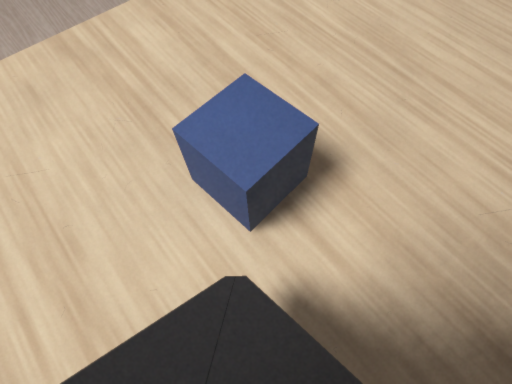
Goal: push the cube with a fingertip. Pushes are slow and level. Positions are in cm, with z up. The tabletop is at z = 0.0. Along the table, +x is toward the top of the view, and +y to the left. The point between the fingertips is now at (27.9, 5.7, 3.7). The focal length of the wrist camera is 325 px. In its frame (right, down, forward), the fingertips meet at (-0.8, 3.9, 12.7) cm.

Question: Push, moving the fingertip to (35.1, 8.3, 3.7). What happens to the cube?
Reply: It slides, and turns clockwise by about 15° (seen from above).
